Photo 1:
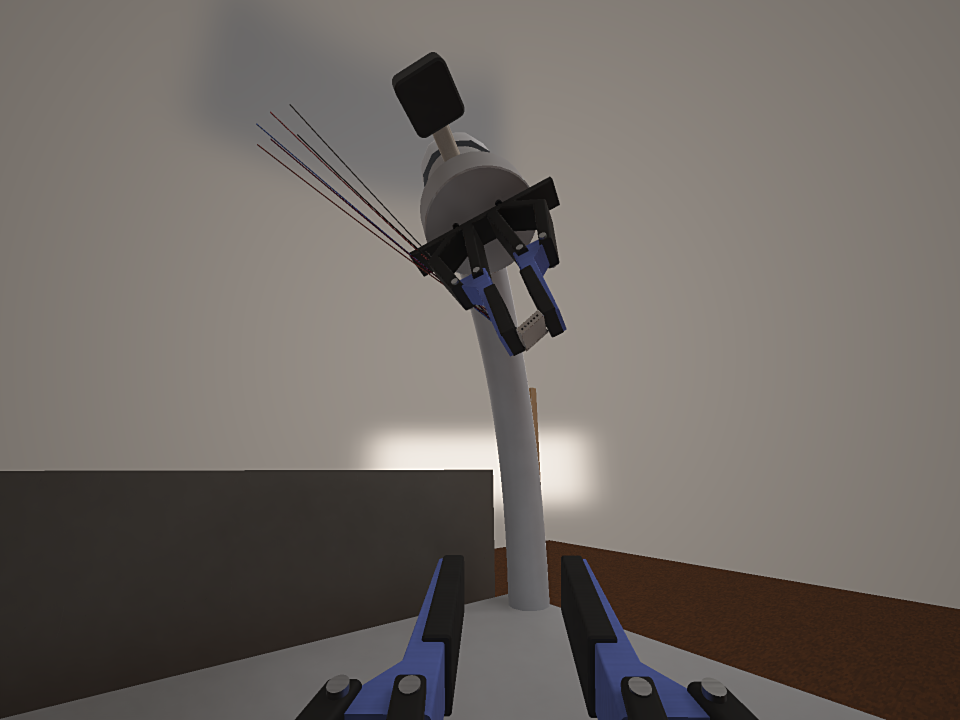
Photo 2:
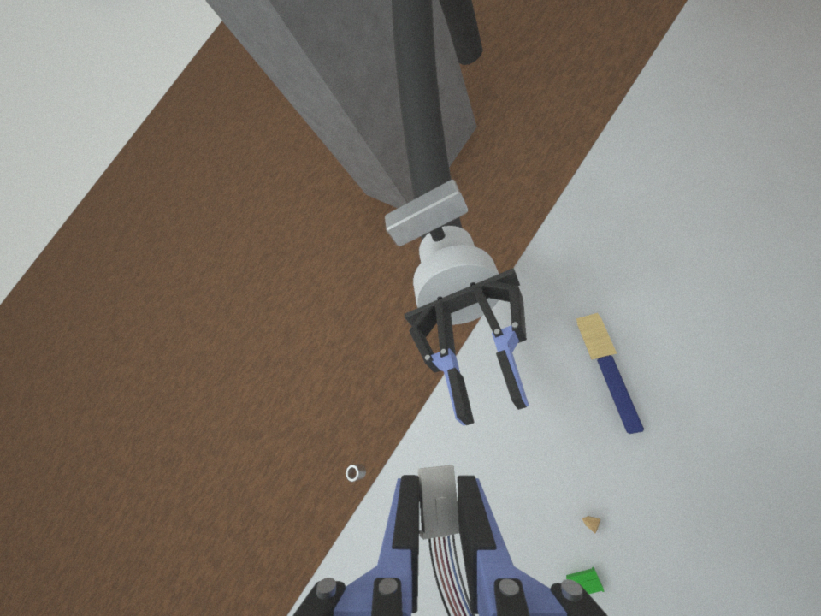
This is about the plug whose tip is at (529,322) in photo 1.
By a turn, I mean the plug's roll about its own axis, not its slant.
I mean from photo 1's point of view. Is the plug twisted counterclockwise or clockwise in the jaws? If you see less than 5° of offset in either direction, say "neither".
Counterclockwise

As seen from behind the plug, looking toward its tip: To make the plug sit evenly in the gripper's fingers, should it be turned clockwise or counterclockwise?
Counterclockwise
